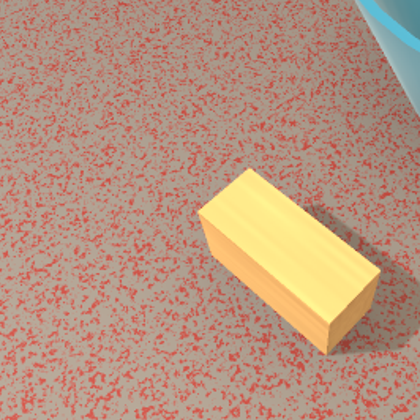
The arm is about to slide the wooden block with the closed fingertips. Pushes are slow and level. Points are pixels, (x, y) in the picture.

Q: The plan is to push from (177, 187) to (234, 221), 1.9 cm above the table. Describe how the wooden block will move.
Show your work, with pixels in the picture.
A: In the picture, it goes mostly right.
The center of mass is at (287, 261). Projected to the push's height, it's at (287, 254).
The push's line passes through the center of mass.
Pushing right, through the center of mass, slides it with almost no turn.
Answer: It slides along with almost no turn.
